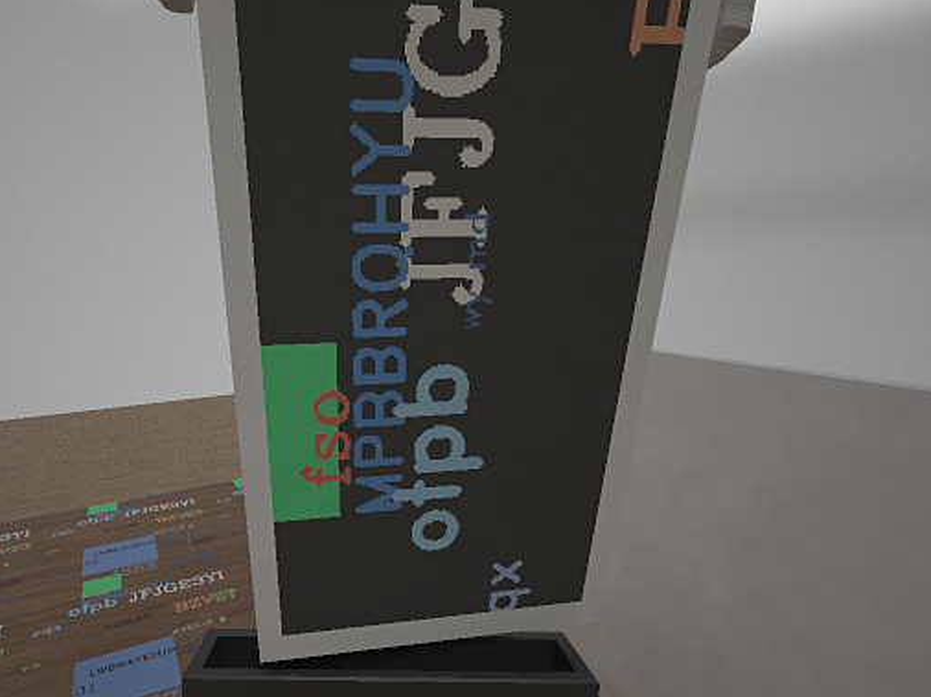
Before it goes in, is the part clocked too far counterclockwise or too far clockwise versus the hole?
counterclockwise
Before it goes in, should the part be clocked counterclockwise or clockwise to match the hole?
clockwise
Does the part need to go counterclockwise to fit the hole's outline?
No
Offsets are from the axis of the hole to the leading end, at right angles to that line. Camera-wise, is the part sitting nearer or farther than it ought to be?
farther
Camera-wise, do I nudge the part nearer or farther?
nearer
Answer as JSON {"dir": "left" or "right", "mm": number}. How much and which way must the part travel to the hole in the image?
{"dir": "left", "mm": 7.4}
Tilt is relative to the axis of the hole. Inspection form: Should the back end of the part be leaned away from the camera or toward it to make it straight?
The back end should be leaned 11° away from the camera.
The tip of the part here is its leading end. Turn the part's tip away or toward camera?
toward
